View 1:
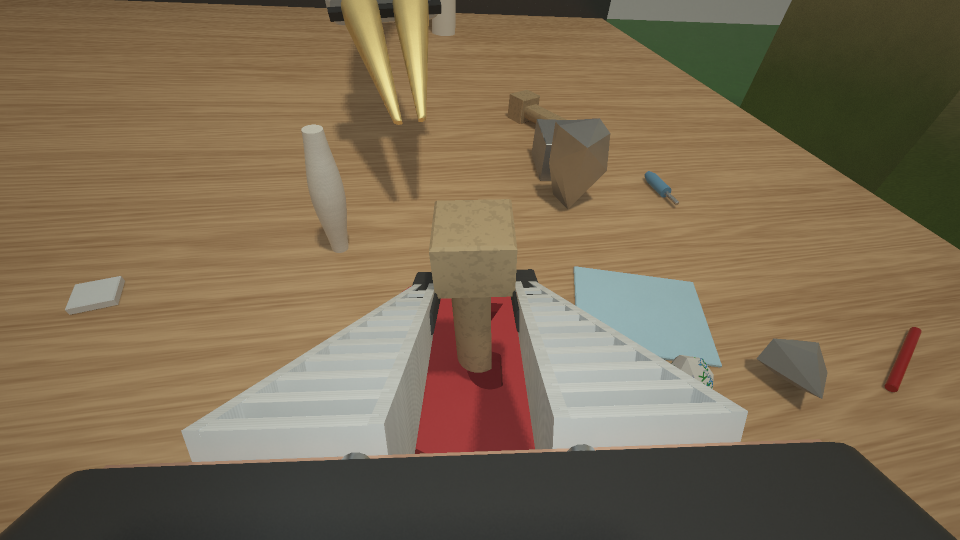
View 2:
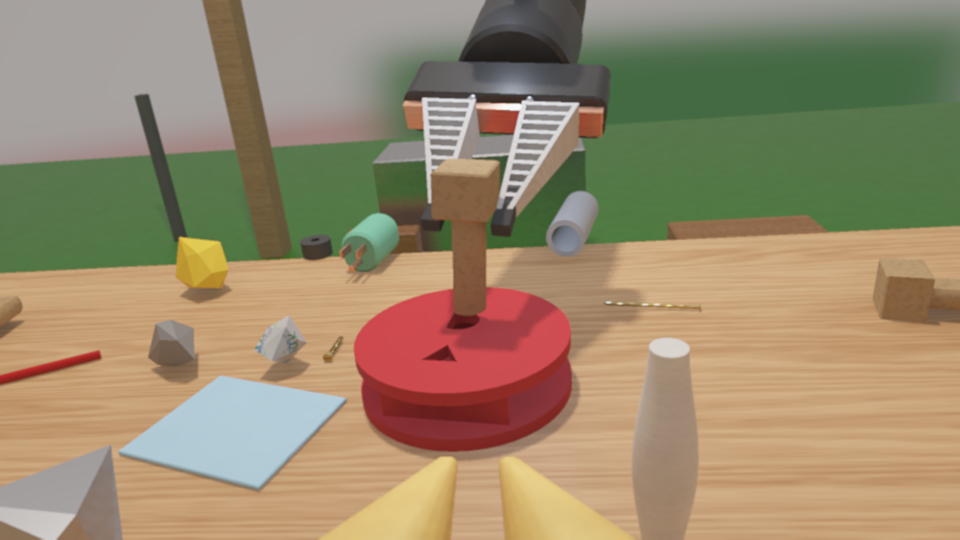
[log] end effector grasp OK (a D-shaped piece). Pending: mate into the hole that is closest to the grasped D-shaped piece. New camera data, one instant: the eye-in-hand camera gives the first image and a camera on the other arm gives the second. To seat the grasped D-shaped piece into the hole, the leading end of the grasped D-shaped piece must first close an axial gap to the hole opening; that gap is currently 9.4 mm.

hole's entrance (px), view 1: (489, 369)
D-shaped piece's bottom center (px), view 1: (478, 353)
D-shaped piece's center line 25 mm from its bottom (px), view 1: (477, 318)
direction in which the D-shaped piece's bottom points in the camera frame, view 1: [0.00, 0.73, 0.68]
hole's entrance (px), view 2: (460, 320)
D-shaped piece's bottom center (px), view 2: (468, 306)
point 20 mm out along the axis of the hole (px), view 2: (457, 286)
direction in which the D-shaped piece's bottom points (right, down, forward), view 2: [0.01, 0.91, 0.41]
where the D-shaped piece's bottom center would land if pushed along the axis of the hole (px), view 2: (469, 322)
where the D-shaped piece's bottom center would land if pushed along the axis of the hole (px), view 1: (477, 365)

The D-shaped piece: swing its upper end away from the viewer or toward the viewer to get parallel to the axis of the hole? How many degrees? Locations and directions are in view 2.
1 deg away

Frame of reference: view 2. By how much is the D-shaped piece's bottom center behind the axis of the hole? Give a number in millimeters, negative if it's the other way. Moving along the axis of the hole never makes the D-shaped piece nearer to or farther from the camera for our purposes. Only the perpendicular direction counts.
-3.6

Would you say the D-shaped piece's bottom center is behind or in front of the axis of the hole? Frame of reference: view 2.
in front

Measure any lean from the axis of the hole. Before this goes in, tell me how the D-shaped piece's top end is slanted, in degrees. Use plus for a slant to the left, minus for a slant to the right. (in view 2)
-4°

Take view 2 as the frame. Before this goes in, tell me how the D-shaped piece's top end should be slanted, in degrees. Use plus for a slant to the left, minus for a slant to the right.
+4°

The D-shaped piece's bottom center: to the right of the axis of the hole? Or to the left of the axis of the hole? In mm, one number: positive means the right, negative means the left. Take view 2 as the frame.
4.5

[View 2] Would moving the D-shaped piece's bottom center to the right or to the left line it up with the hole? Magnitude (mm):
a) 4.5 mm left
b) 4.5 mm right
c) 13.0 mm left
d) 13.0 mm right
a
